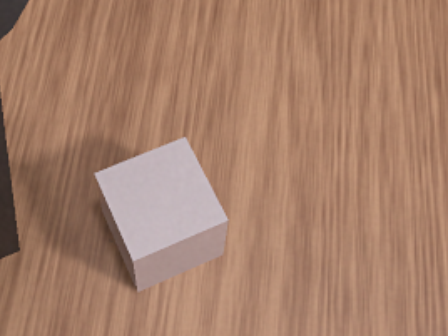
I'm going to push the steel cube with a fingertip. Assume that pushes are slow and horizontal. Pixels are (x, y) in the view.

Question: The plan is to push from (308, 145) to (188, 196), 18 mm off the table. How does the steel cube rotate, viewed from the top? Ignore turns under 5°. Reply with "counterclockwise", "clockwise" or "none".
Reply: none
